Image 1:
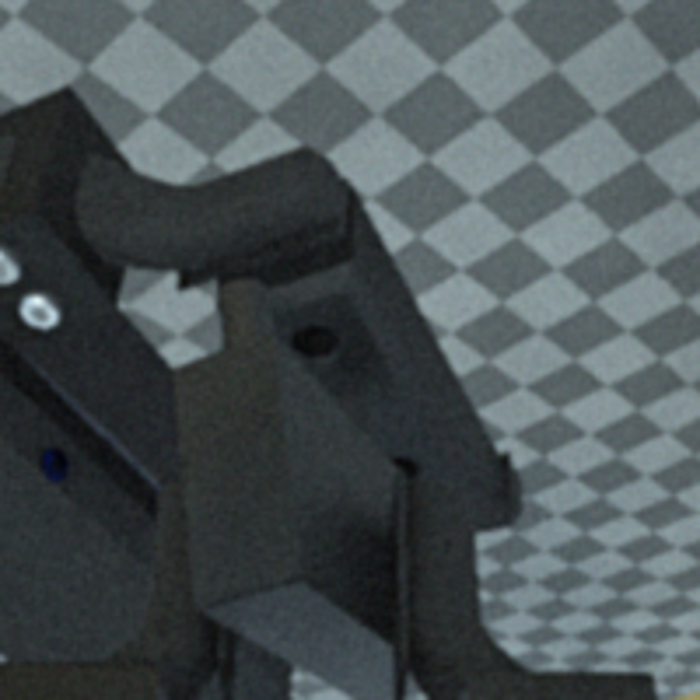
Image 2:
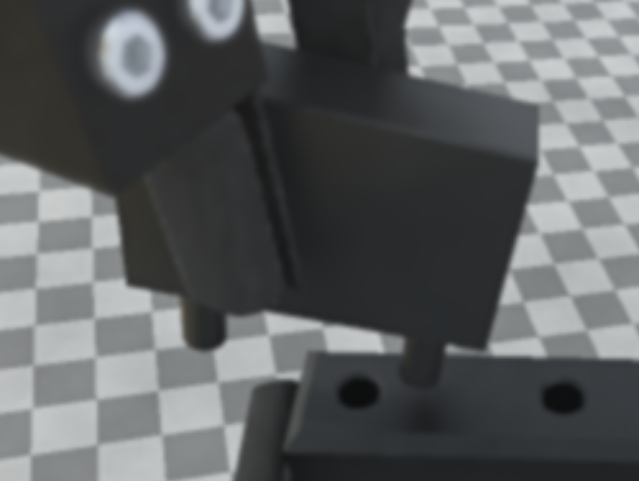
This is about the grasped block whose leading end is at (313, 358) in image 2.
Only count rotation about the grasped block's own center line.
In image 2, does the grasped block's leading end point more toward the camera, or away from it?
away
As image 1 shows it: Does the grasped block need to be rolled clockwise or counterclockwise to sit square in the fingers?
clockwise
